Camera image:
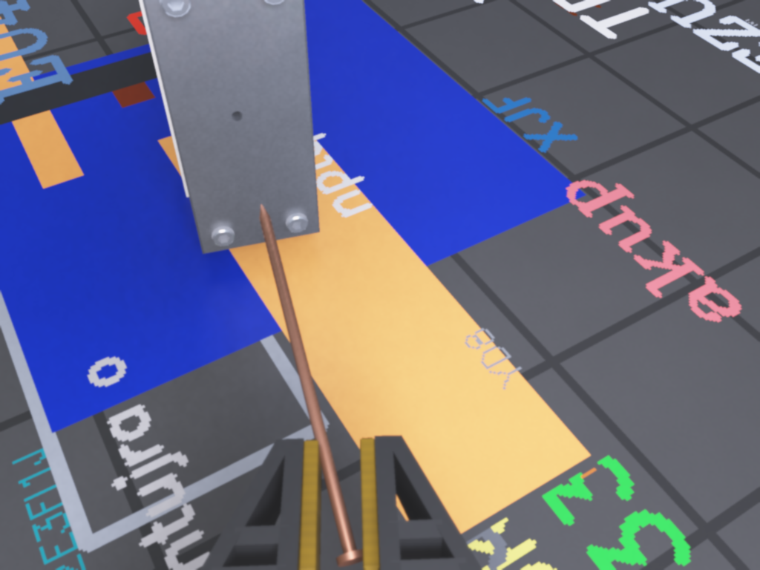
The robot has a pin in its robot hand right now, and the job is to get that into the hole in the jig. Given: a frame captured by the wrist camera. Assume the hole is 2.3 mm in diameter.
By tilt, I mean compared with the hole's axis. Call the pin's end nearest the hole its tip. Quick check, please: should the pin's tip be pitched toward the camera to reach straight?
No
